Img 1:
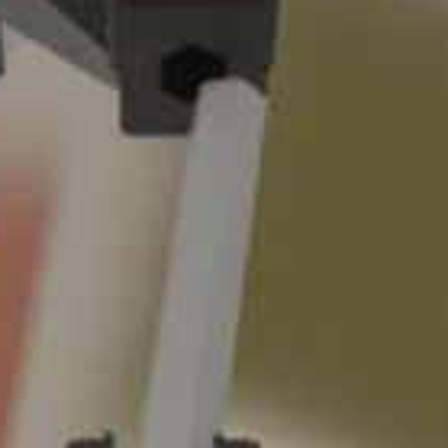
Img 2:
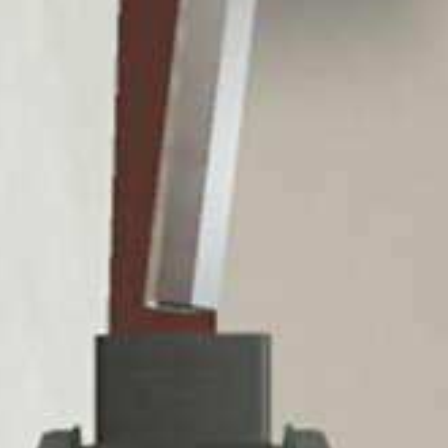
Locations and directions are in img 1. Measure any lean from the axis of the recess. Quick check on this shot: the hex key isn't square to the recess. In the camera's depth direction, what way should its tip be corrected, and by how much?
Away from the camera, 7°

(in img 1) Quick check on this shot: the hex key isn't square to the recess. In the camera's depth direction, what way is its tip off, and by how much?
Toward the camera, 7°

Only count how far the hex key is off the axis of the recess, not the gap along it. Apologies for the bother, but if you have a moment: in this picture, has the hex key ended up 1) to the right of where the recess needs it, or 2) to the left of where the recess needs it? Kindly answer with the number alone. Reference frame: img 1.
1

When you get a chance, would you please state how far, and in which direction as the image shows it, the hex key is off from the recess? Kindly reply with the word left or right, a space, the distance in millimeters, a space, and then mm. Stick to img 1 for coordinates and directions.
right 3.5 mm

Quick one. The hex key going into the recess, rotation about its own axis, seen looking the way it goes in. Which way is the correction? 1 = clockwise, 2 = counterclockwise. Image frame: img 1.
2

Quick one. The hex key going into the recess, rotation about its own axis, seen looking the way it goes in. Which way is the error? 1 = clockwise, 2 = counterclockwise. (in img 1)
1

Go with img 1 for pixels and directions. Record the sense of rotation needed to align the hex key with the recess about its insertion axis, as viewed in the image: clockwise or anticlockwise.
anticlockwise

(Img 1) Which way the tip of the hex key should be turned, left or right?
It should be turned to the left.

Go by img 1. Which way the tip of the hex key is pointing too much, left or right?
It points too much to the right.

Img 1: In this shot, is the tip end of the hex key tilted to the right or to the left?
It's tilted to the right.
